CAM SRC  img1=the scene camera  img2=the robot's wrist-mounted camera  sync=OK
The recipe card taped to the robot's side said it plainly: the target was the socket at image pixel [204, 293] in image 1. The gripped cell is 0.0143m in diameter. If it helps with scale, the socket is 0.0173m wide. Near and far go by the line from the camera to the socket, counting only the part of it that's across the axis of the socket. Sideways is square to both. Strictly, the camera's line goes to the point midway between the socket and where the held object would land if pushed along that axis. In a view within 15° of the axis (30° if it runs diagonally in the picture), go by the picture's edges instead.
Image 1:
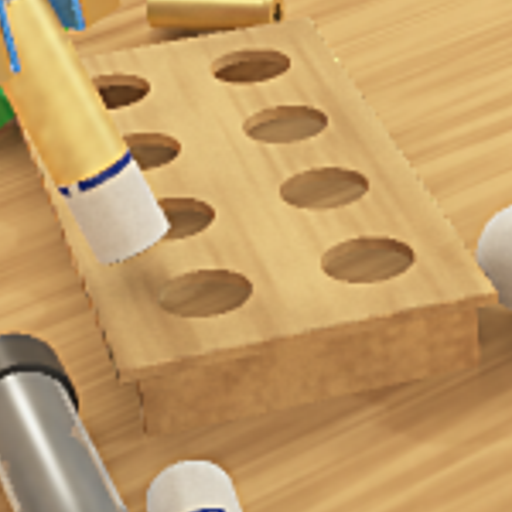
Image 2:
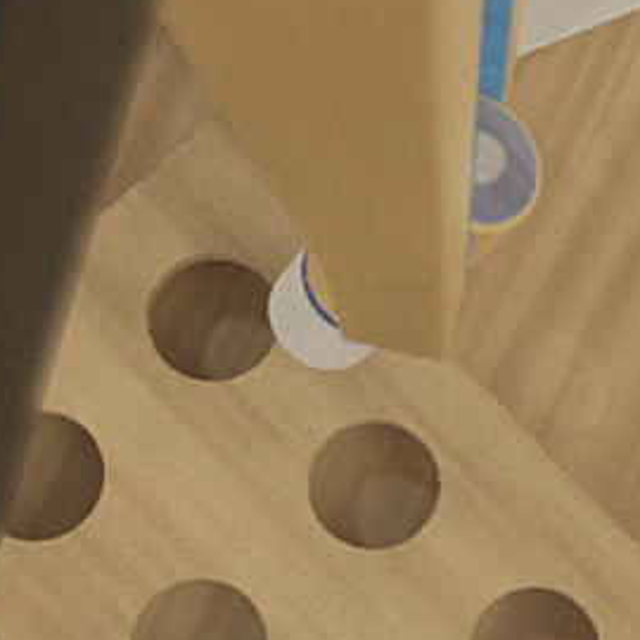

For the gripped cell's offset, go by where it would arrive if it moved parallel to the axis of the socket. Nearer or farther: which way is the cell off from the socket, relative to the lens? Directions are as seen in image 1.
Farther
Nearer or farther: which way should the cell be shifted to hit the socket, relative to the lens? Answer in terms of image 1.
Nearer
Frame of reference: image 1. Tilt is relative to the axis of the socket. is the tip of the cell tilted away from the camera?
no
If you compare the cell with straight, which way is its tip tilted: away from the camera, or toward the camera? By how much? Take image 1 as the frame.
Toward the camera, 11 degrees
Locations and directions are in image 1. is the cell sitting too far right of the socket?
no
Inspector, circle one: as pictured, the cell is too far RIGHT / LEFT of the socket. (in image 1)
Left
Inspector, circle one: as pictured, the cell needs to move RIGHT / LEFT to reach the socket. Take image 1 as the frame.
Right
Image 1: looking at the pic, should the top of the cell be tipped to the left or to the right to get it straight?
right
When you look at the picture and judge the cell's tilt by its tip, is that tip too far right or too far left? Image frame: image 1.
The tip is too far right.
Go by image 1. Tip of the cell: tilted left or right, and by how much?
Right by 20°
